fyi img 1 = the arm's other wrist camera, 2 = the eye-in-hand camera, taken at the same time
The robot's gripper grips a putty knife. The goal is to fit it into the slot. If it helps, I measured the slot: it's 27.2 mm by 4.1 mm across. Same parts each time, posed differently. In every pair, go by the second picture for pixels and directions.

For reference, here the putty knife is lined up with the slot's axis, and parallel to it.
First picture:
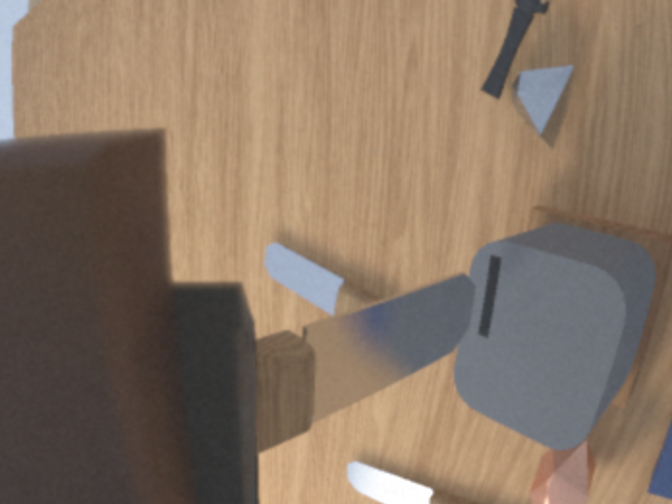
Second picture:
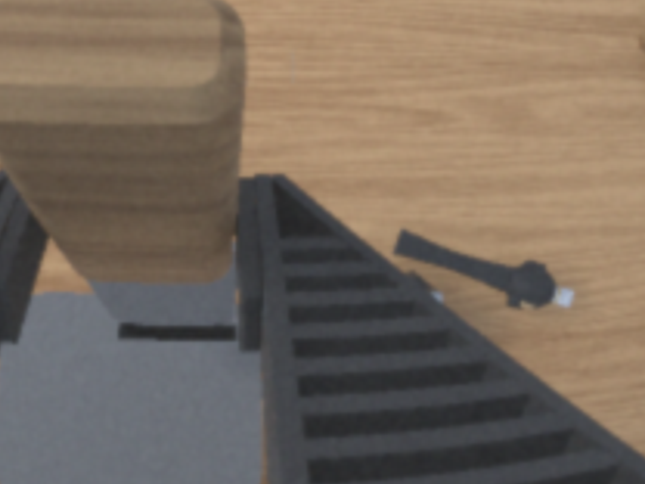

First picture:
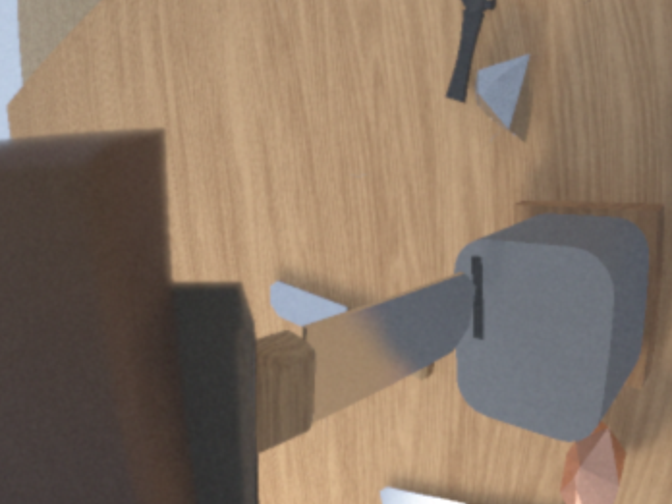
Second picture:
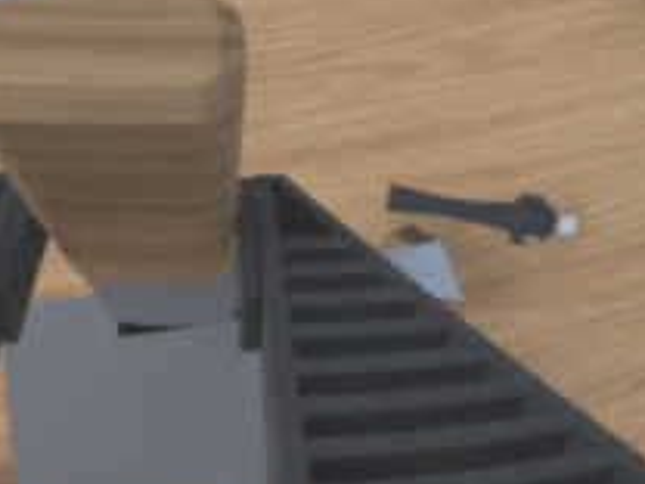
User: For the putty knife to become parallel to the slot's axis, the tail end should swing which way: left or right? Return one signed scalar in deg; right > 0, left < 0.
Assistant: -4

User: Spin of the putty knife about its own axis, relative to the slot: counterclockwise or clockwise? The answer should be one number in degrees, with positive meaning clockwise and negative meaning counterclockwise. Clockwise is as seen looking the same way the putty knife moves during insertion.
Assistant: 9

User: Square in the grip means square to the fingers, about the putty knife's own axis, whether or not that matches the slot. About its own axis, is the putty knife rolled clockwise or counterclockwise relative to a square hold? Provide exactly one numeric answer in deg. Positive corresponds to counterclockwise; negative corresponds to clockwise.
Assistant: 0

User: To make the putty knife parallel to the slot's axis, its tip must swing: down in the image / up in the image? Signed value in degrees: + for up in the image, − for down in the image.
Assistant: 0
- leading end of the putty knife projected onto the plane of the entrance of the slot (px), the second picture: (178, 329)

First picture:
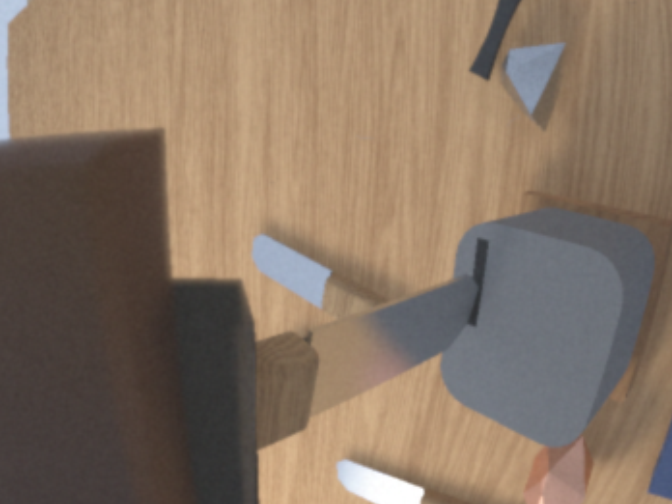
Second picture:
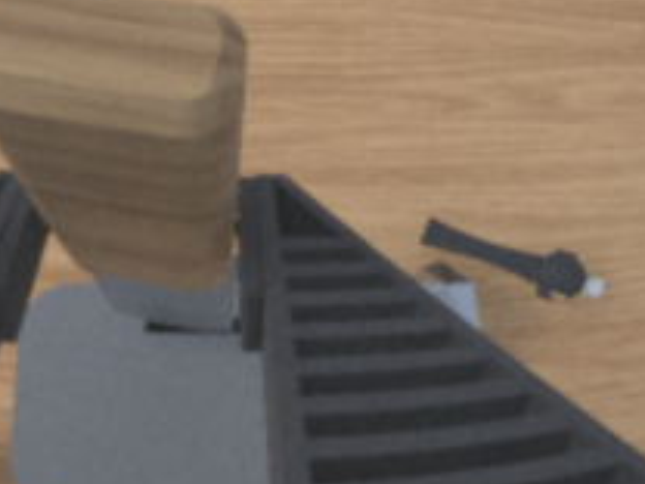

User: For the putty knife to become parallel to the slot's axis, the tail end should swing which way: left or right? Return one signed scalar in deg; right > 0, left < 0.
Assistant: 0

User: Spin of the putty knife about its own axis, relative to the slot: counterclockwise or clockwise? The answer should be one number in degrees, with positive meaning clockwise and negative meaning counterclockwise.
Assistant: 9

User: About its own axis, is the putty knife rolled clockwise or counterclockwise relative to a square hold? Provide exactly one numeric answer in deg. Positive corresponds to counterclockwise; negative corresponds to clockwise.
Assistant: -9

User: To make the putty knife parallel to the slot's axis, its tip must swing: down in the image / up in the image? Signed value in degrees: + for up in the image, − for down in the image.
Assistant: 0
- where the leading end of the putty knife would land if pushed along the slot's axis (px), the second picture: (175, 325)

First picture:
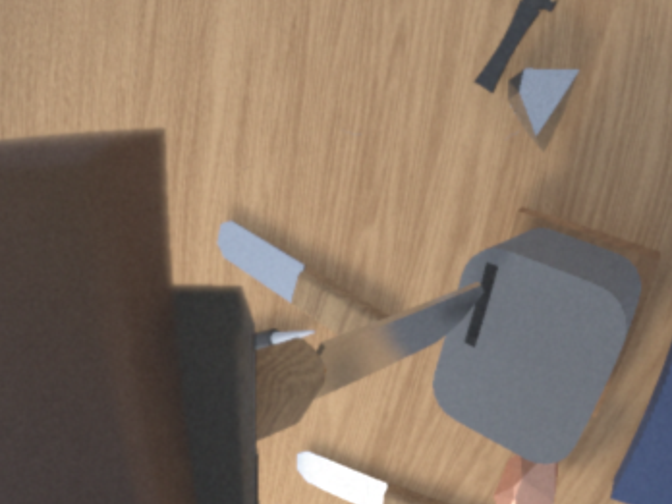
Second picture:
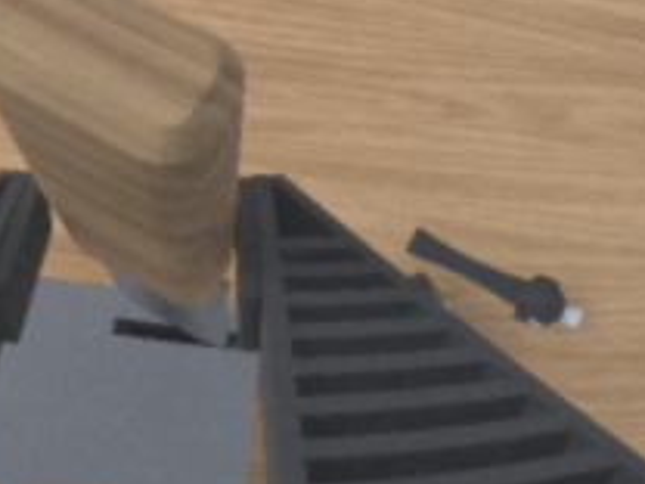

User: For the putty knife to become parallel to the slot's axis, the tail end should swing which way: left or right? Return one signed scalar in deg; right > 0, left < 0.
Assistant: 1

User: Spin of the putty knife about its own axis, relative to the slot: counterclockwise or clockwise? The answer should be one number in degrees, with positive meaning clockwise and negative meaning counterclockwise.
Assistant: 22

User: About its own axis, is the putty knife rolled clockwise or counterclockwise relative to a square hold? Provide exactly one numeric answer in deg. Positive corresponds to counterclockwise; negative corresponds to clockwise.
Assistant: -28

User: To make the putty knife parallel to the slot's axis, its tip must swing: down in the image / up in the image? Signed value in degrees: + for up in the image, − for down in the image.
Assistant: 7
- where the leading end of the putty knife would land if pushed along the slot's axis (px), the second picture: (175, 325)

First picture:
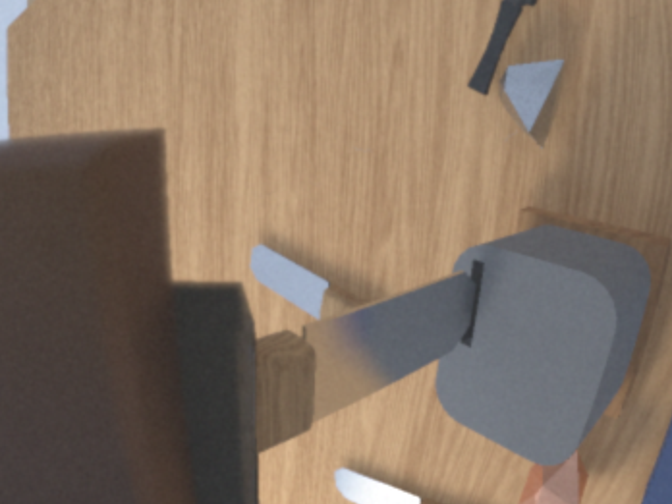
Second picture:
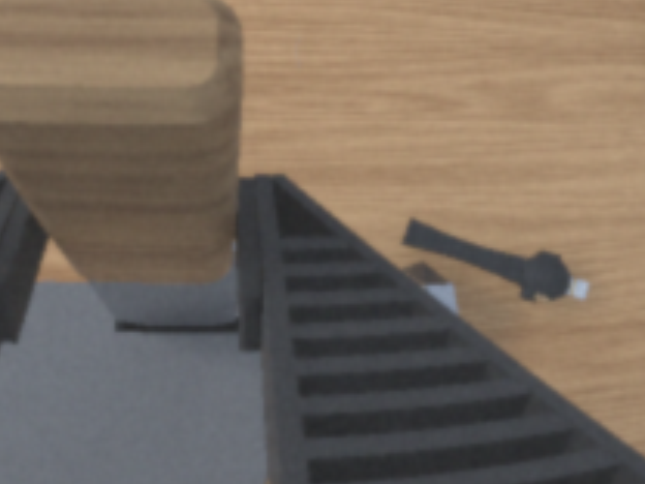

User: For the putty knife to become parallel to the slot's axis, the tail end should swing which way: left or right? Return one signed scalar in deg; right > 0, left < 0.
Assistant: 0

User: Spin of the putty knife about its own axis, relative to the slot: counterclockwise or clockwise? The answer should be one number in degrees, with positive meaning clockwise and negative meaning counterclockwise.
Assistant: 0

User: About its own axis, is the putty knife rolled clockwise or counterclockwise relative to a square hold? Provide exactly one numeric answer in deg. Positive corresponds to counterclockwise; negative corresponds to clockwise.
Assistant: 0

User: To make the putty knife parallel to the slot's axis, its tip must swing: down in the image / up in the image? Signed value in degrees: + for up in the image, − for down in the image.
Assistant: 0
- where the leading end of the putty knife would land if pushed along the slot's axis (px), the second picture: (177, 324)
